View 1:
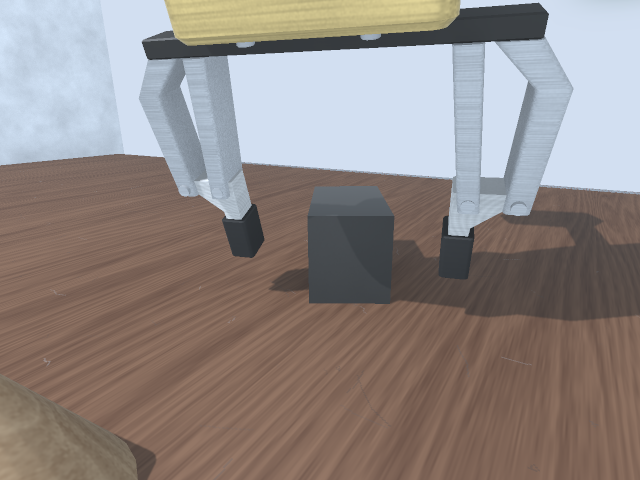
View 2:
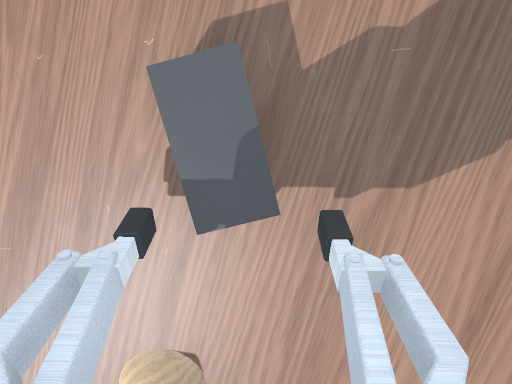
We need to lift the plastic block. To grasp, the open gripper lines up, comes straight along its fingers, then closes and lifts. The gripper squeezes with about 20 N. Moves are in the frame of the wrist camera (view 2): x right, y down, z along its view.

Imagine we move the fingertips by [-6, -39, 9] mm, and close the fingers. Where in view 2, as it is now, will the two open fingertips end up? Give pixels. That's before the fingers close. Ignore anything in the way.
[149, 139] and [303, 141]

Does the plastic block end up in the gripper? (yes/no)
yes

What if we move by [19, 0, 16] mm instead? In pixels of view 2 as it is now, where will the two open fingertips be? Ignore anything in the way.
[200, 216] and [347, 218]

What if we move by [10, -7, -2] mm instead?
[176, 204] and [341, 206]

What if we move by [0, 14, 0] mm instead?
[154, 248] and [318, 250]

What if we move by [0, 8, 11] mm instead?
[161, 234] and [313, 236]
